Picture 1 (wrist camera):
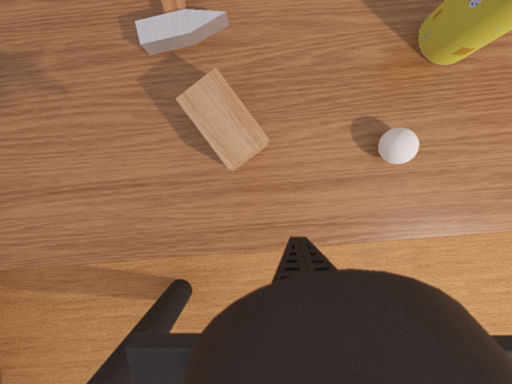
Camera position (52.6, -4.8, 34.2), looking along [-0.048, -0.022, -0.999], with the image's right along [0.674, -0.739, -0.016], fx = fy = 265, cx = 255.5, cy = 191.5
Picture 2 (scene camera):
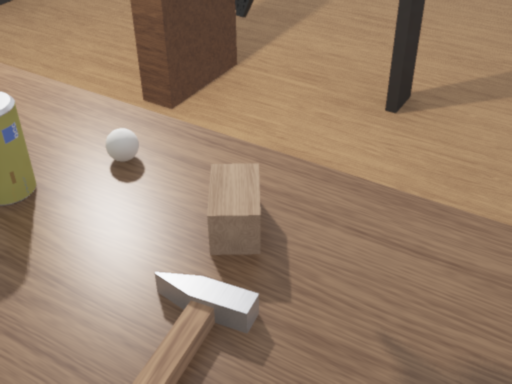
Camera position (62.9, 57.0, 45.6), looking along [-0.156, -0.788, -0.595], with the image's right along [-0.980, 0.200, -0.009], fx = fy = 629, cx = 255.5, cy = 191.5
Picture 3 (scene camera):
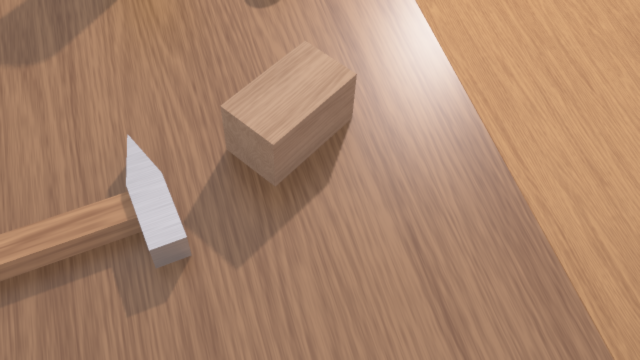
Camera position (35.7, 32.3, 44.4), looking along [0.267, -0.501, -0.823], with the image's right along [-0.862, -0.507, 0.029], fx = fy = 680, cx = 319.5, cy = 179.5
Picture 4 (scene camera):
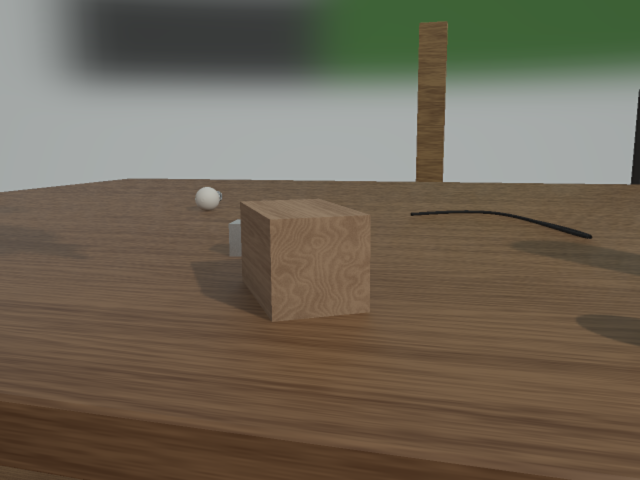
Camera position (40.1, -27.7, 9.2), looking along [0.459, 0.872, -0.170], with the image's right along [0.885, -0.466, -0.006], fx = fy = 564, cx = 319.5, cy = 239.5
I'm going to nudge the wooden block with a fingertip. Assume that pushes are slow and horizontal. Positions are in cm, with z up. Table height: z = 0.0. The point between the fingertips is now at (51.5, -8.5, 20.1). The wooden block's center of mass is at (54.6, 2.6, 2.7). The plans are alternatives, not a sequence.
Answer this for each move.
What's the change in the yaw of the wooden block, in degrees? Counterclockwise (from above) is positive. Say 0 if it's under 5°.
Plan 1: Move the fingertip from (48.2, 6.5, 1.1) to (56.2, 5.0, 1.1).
-33
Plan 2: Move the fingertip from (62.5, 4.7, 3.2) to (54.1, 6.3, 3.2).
45
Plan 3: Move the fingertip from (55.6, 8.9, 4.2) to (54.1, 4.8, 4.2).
9
